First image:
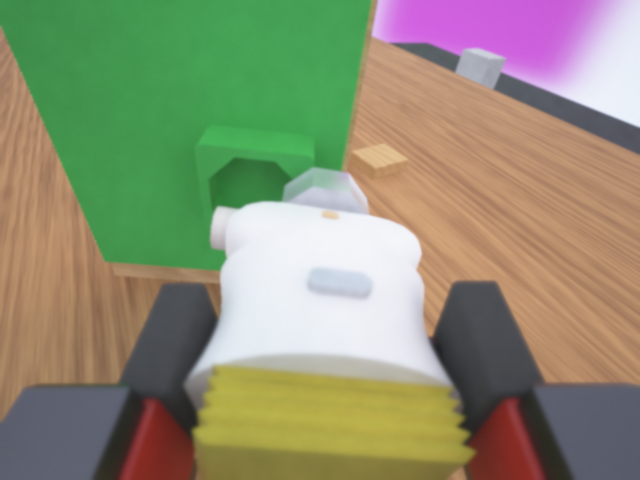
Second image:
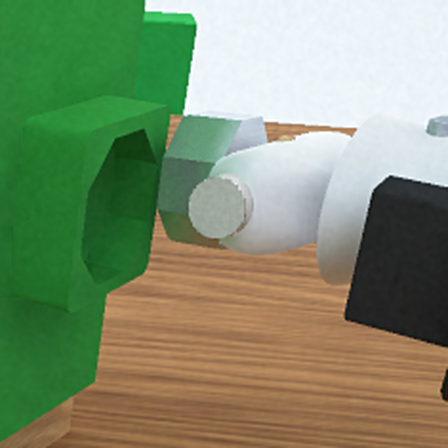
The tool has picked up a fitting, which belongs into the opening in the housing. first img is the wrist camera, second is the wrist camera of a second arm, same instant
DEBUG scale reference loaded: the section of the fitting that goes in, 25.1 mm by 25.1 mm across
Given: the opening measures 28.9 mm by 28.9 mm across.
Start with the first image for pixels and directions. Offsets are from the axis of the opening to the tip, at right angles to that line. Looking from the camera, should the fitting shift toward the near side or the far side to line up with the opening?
Far side

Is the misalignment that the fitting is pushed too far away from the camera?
No

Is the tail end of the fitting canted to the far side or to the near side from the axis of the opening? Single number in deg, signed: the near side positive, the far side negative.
3

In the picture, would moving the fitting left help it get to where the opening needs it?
Yes
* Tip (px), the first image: [323, 204]
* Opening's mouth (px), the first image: [255, 199]
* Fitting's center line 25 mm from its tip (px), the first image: [323, 256]
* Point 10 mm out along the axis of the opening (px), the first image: [250, 218]
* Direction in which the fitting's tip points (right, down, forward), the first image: [0.00, -0.62, 0.78]
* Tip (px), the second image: [185, 175]
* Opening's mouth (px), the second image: [120, 208]
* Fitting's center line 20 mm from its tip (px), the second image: [277, 188]
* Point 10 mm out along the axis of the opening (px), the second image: [165, 219]
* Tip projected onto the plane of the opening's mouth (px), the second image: [170, 172]
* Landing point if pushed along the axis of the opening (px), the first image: [323, 198]

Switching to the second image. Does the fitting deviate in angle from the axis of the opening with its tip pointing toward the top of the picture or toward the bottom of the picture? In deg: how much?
3° down

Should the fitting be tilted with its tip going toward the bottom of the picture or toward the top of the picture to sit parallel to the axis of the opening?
Up
